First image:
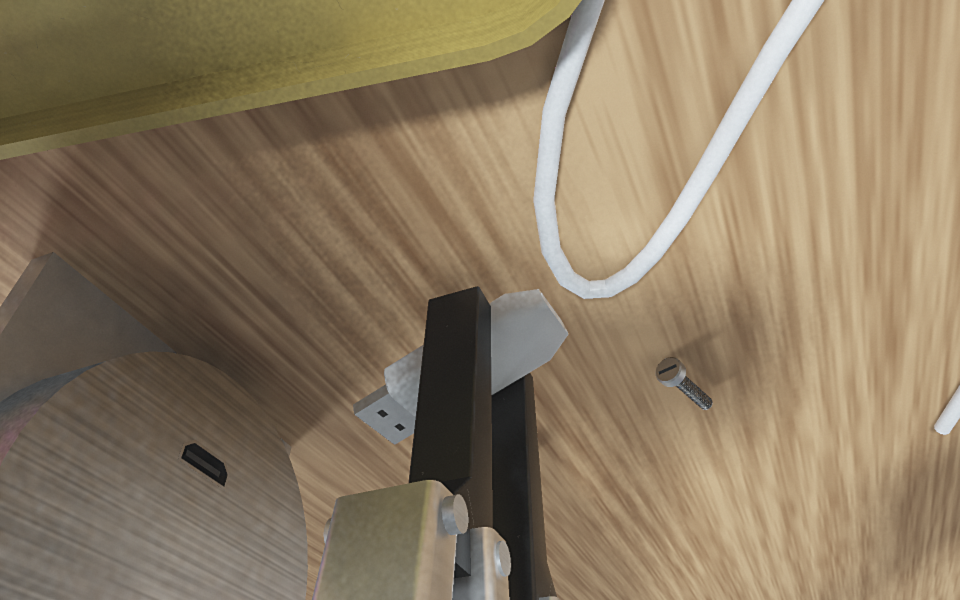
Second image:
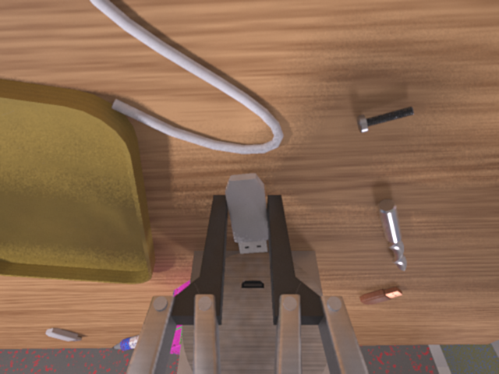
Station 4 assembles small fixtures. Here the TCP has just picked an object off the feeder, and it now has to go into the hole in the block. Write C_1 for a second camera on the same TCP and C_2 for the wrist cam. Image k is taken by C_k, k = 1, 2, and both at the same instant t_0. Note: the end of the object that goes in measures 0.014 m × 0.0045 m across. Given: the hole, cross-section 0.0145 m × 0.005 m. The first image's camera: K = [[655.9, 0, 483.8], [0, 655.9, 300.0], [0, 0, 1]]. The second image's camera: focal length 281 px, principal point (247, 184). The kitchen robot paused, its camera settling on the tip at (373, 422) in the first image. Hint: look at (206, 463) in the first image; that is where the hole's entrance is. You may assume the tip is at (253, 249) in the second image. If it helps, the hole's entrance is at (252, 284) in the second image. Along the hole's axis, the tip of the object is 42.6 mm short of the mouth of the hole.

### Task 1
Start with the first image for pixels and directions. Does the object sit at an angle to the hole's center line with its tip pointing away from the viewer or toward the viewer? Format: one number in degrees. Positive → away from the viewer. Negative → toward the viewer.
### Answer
-4

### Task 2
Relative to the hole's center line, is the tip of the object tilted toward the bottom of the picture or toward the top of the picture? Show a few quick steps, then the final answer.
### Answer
Tip at (373, 422)
30 mm back along its center line: (493, 348)
If it were straight, that would be at (507, 391)
The difference has a component of 45.7 px toward the top of the picture
At about 5.05 px/mm, that's 45.7 / 5.05 = 9.0 mm
Its tail end leans asin(9.0 / 30) = 17° that way, so its tip points toward the bottom of the picture
Final answer: Down

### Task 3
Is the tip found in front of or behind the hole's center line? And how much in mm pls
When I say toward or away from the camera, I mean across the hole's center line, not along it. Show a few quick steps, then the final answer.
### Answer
The first image: tip at (373, 422), hole at (206, 463)
The second image: tip at (253, 249), hole at (252, 284)
Let g be the gap along the axis, d the offset away from the first image's camera, and s the offset downward in the first image
s ≈ -0.6 mm
In the first image it looks 32.5 mm out along the axis: 0.75 g + 0.66 d = 32.5
In the second image it looks 0.0 mm across the axis (right is positive): 0.78 d + 0.62 s = 0.0
Solving: g = 42.9 mm, d = 0.5 mm
Final answer: 0.5 mm behind

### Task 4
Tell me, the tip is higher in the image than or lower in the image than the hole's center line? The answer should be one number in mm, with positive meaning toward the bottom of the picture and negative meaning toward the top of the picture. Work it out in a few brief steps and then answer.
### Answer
Tip at (373, 422), hole at (206, 463)
Gap along the axis ≈ 42.6 mm
Pushed straight in, it lands at (207, 459)
Its miss has a component of 2.9 px toward the top of the picture
Scale that way ≈ 4.47 px/mm
Offset = 2.9 / 4.47 = 0.6 mm
Final answer: -0.6

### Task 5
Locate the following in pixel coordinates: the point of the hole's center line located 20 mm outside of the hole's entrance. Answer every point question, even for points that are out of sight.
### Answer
(280, 446)

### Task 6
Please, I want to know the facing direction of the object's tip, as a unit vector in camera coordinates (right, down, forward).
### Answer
[-0.84, 0.52, 0.15]

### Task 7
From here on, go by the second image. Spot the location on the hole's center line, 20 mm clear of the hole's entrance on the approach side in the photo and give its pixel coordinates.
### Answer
(253, 270)

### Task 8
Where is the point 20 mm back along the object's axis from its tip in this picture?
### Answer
(249, 219)

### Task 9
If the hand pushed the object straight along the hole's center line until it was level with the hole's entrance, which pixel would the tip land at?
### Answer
(252, 283)
